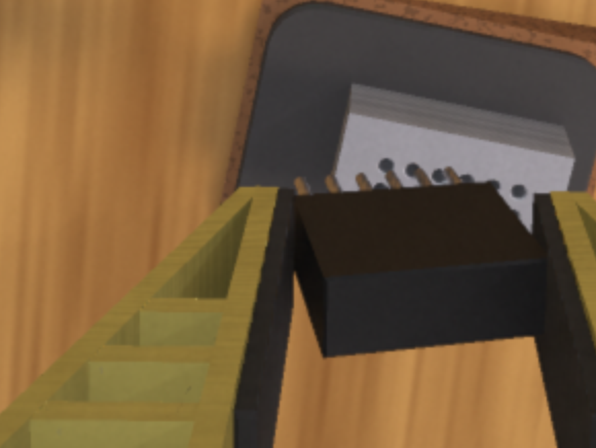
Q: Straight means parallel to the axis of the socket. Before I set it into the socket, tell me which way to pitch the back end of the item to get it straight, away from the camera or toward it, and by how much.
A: Away from the camera by 2°

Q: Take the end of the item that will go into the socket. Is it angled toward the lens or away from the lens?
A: Away from the lens

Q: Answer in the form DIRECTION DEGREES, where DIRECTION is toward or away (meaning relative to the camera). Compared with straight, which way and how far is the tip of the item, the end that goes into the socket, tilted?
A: away 2

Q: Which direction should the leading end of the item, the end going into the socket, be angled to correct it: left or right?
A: right

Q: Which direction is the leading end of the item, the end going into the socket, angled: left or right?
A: left

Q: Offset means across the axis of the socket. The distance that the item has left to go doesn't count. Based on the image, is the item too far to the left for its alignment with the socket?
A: Yes

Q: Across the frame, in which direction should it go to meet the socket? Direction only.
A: right

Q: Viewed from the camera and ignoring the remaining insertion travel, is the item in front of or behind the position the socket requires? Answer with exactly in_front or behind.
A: in_front

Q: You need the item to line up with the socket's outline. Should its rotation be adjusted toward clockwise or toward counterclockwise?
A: It should be adjusted toward clockwise.

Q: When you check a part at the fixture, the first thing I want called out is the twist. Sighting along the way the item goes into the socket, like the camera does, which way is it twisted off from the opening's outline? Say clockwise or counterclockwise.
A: counterclockwise

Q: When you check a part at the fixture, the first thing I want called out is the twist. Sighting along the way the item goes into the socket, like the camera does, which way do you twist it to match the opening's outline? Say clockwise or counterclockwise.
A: clockwise
